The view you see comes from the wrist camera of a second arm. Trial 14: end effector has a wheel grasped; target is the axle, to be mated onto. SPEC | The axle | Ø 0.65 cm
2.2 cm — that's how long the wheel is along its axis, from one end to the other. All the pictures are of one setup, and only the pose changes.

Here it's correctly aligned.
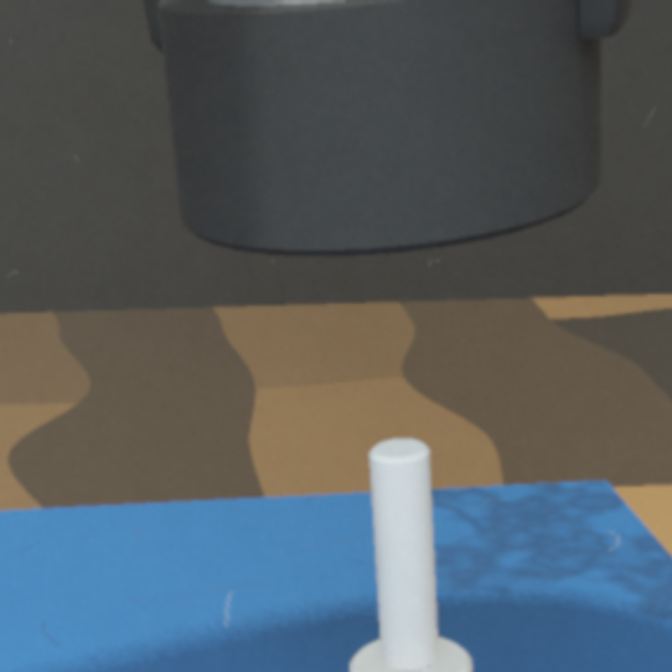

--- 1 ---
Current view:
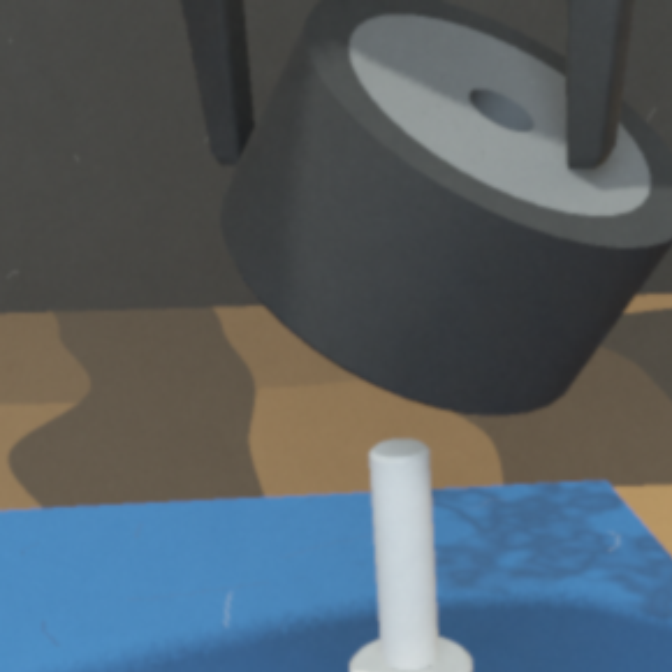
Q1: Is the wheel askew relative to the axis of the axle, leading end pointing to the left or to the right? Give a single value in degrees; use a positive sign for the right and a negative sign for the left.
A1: -29
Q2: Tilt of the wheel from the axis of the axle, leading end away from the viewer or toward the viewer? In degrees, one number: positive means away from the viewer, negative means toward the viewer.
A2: +17
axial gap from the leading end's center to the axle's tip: 17.3 mm

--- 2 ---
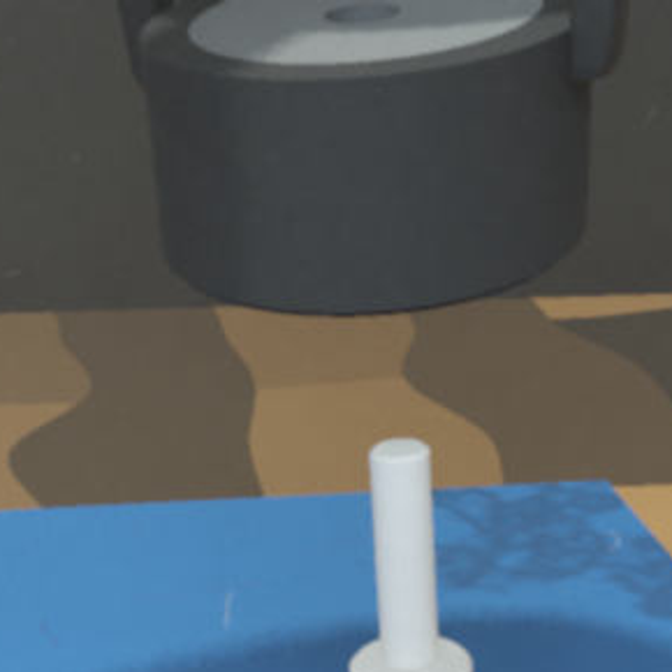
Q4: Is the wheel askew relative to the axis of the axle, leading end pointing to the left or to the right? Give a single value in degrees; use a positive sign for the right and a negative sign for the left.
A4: -1
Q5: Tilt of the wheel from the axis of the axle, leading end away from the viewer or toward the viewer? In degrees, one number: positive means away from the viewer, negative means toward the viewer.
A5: +7
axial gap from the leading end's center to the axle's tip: 24.8 mm

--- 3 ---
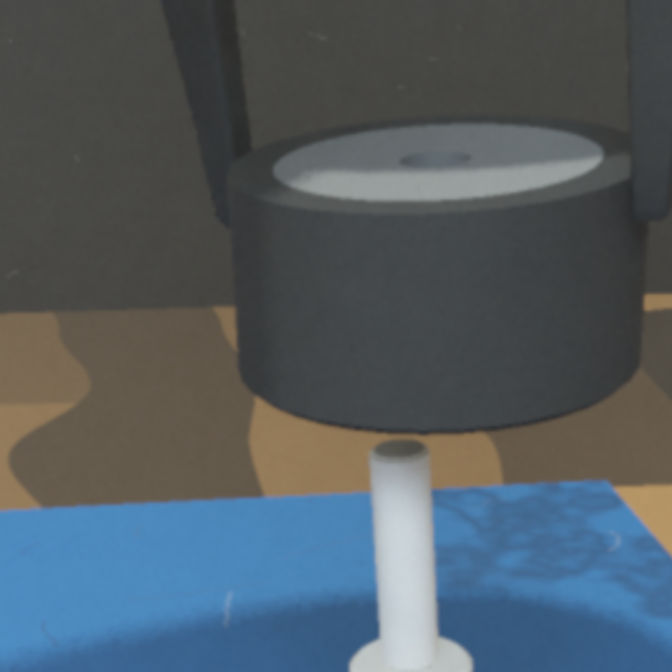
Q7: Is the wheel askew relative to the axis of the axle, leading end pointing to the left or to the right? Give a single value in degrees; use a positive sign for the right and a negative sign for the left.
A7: -2
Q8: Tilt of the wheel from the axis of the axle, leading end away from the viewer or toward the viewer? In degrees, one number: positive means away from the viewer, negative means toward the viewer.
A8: +1
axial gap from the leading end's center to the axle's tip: 8.9 mm

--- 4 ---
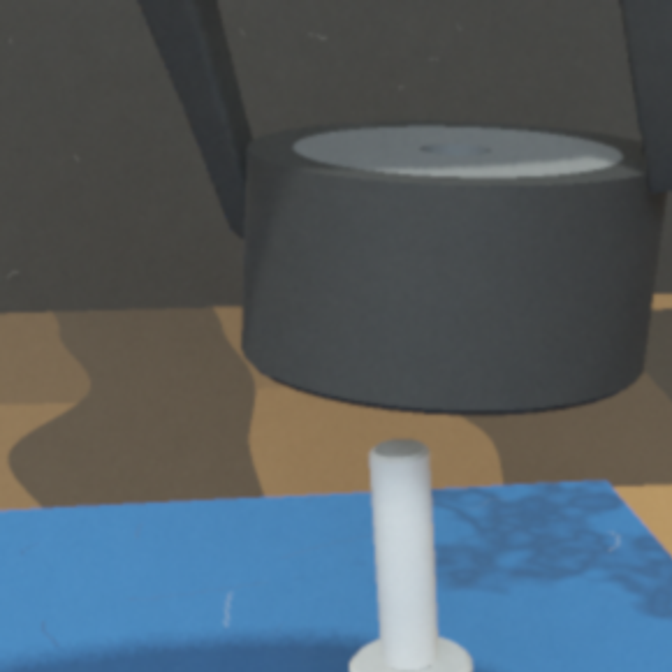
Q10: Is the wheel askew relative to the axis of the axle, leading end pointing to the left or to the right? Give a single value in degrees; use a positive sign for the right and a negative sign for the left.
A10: -7
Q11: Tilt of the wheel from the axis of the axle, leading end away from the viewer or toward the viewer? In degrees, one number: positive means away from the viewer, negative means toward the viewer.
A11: -3
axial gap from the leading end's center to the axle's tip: 9.6 mm

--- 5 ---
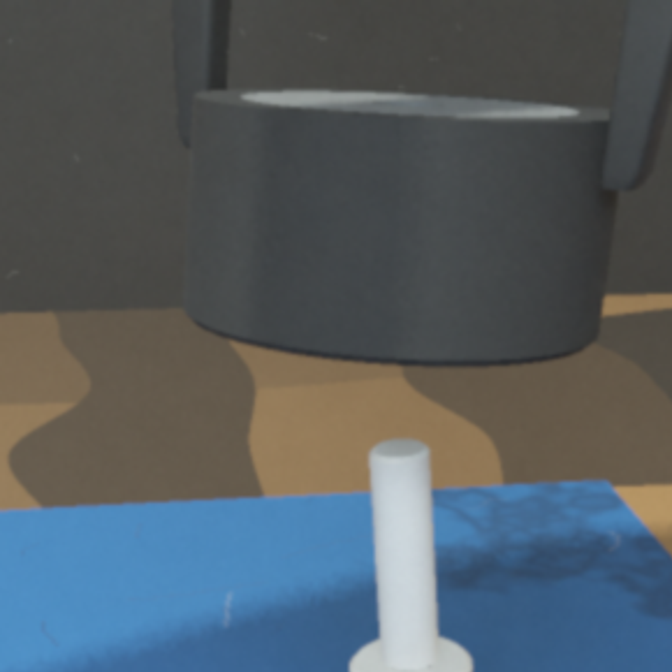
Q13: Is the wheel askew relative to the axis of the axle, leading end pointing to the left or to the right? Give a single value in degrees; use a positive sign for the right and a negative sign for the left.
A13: -8
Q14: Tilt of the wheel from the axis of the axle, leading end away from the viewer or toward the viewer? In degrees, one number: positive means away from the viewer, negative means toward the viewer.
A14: -7
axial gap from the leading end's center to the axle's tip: 15.5 mm

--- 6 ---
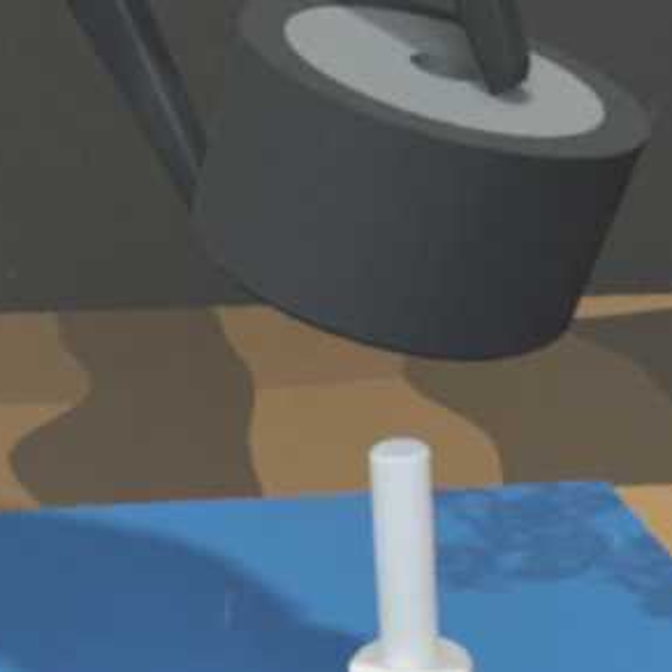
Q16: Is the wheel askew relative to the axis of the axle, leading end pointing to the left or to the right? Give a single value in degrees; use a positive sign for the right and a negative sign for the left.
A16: -20
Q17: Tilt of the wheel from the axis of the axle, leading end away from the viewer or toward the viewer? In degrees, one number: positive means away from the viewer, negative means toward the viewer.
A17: +9
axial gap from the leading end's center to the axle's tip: 19.1 mm

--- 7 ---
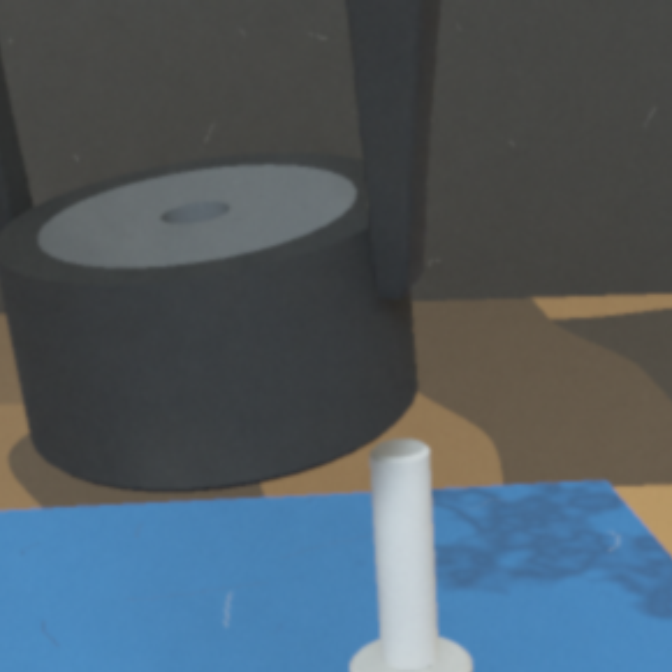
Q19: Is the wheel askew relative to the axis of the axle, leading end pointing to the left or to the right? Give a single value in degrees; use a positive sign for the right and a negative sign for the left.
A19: +2
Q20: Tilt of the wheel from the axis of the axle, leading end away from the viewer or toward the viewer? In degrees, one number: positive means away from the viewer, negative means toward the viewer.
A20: +3
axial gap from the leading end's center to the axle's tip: 6.7 mm
